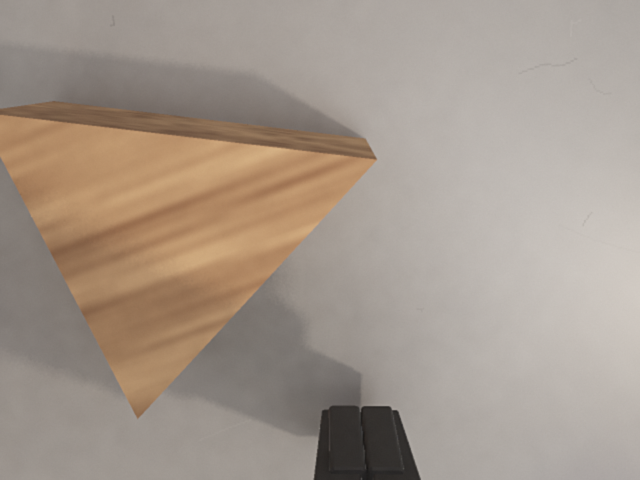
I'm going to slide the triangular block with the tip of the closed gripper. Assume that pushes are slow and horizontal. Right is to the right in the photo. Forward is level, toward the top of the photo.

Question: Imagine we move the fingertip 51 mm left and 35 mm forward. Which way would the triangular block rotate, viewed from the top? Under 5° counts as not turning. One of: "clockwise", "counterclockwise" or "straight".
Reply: clockwise
